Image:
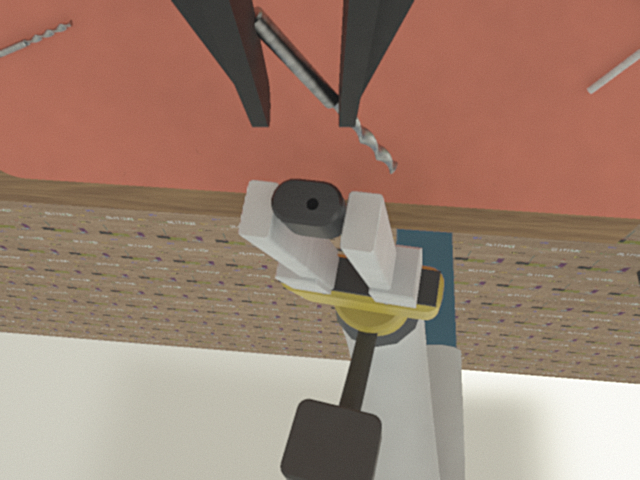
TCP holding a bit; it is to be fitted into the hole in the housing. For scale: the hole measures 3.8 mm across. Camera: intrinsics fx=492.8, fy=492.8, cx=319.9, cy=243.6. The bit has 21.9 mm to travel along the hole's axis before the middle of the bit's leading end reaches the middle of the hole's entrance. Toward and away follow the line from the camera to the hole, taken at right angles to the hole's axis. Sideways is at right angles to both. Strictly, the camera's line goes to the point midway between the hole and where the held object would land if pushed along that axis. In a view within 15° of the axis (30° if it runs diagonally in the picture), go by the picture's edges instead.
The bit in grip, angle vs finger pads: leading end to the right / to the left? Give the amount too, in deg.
right, 30°
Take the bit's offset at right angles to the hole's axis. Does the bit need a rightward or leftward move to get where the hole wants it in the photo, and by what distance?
Leftward, 23.6 mm
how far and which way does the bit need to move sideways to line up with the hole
23.6 mm left
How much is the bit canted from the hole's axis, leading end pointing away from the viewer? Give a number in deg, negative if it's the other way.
-13
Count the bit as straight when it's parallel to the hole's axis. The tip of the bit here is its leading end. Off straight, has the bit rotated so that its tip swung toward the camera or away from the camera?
Toward the camera
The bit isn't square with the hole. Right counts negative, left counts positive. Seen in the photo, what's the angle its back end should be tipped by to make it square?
-16°
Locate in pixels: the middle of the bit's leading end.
[393, 167]
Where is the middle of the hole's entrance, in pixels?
[312, 204]
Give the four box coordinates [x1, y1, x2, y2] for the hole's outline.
[306, 198, 318, 210]
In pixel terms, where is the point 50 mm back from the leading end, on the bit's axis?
[274, 38]
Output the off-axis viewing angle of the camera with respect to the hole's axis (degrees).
22°
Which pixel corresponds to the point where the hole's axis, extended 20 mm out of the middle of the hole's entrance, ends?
[295, 180]
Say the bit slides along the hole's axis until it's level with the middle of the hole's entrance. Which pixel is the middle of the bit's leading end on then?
[397, 196]
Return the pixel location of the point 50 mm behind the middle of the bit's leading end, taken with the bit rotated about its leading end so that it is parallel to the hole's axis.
[374, 41]
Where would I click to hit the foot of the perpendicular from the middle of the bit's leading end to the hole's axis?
[294, 178]
